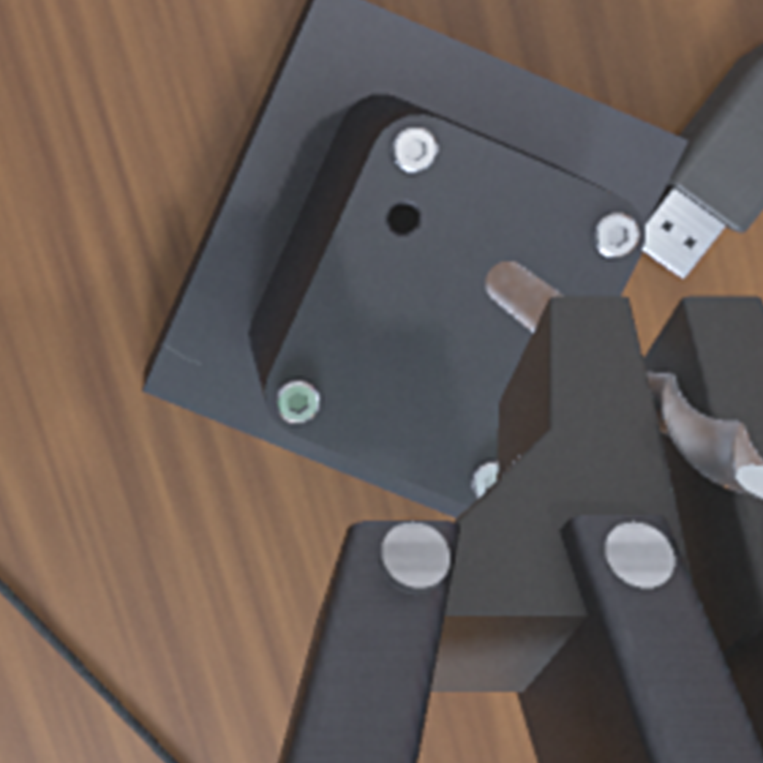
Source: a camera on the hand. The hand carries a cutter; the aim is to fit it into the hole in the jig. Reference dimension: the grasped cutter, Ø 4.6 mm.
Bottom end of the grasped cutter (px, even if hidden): (505,281)
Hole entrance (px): (403,218)
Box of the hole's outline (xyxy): [387, 202, 420, 234]
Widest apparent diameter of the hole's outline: 33 px
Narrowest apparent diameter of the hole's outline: 31 px
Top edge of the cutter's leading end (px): (506,264)
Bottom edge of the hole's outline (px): (403,234)
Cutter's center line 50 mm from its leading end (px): (717,444)
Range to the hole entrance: 20.7 cm
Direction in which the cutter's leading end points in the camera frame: [-0.04, -0.19, 0.98]
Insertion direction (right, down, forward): [0.00, -0.19, 0.98]
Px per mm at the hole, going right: 6.6
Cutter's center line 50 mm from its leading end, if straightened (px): (691,444)
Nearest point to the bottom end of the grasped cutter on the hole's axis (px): (507,320)
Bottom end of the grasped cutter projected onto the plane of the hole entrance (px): (402,190)

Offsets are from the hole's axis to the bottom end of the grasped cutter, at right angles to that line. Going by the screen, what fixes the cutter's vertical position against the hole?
Bring it lower

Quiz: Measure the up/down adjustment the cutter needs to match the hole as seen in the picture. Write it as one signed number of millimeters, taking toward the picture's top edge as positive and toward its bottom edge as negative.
-4.3 mm

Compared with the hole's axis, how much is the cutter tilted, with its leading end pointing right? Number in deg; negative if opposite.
-2

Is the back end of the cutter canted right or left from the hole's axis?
Right

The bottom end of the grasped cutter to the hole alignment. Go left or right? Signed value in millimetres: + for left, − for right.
-0.4
